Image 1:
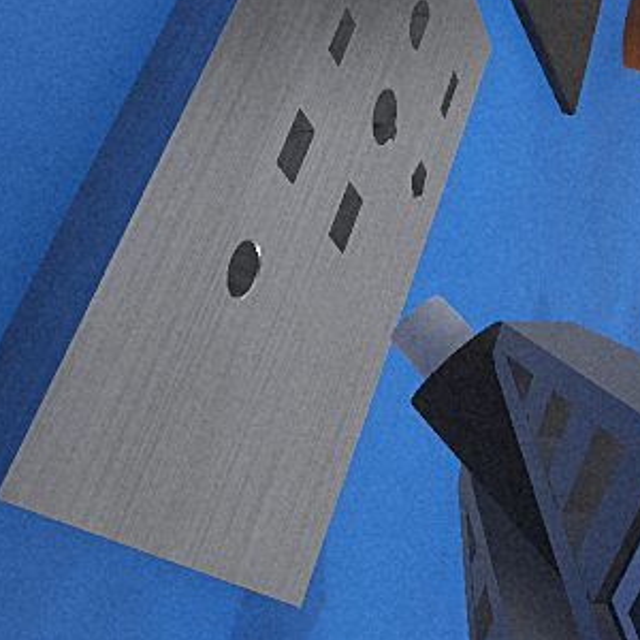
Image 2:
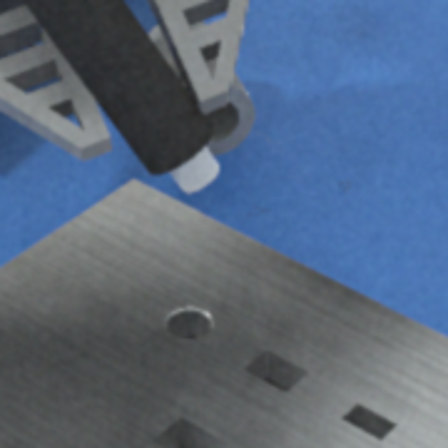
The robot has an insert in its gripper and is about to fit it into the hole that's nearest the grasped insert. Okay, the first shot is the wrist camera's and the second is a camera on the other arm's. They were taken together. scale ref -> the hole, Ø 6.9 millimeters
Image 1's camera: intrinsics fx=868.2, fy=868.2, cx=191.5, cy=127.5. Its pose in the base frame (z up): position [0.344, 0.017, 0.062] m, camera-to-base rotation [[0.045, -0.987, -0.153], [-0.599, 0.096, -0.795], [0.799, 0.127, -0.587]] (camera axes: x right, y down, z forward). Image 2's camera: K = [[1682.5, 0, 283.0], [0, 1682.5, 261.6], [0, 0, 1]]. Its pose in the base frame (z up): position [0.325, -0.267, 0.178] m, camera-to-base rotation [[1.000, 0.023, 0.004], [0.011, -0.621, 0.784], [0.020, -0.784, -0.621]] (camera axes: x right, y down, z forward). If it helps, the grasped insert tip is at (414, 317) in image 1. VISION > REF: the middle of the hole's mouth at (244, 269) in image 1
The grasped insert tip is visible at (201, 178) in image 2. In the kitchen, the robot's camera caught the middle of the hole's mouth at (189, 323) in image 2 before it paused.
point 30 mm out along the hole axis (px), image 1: (496, 336)
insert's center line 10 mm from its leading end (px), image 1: (490, 399)
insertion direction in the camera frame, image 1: [-0.80, -0.13, 0.59]
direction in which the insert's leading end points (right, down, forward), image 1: [-0.57, -0.65, 0.50]
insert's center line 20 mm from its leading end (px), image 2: (126, 73)
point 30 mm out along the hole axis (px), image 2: (186, 165)
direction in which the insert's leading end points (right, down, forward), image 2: [0.52, 0.74, 0.43]
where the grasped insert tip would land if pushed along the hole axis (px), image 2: (203, 300)
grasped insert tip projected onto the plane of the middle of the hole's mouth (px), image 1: (218, 264)
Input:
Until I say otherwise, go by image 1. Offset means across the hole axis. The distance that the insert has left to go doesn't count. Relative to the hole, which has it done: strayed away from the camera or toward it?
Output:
toward
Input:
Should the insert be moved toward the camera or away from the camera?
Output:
away from the camera
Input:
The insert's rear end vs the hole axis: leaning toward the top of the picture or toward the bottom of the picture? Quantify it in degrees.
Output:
33 deg down
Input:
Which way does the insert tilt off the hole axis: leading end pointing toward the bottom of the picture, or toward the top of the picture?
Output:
up
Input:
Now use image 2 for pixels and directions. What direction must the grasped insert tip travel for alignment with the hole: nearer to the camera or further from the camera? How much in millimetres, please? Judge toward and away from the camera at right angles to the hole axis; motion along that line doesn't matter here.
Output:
5.5 mm nearer
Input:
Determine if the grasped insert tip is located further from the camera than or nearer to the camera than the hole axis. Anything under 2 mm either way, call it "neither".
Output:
further
